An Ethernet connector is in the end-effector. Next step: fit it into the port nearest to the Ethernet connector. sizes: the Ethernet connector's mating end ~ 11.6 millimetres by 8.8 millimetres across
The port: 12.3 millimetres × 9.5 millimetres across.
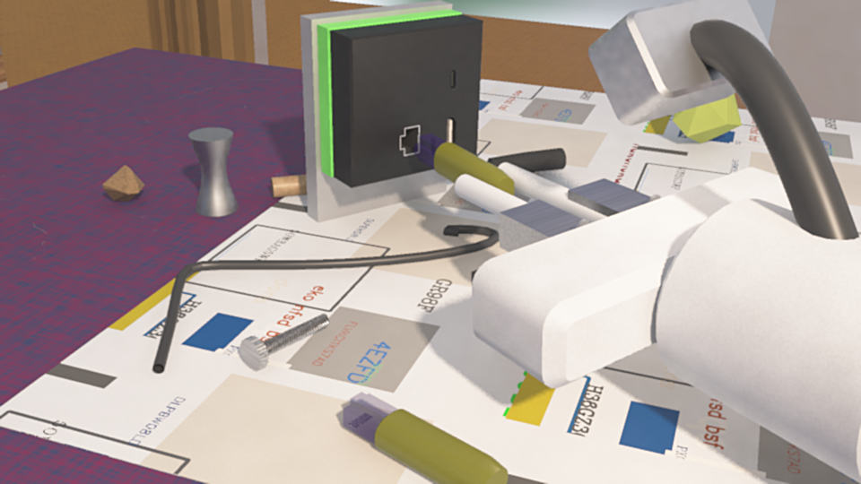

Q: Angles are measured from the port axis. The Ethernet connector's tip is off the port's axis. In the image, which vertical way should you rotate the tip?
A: Down
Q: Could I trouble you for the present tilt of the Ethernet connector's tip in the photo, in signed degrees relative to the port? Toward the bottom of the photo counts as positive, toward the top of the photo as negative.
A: -2°
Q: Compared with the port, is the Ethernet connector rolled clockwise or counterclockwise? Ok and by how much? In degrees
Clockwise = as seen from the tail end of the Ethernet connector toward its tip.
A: Counterclockwise, 3 degrees
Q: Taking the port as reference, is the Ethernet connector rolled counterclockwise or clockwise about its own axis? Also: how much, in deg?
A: Counterclockwise, 3 degrees
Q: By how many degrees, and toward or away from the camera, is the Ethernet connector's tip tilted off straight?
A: 3 degrees, toward the camera.
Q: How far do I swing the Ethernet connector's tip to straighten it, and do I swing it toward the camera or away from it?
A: 3°, away from the camera
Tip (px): (424, 146)
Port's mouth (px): (411, 140)
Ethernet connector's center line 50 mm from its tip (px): (496, 187)
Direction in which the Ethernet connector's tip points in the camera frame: [-0.59, -0.40, 0.70]
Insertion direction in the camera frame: [-0.57, -0.36, 0.74]
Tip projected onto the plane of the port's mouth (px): (411, 140)
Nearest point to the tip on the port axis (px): (424, 146)
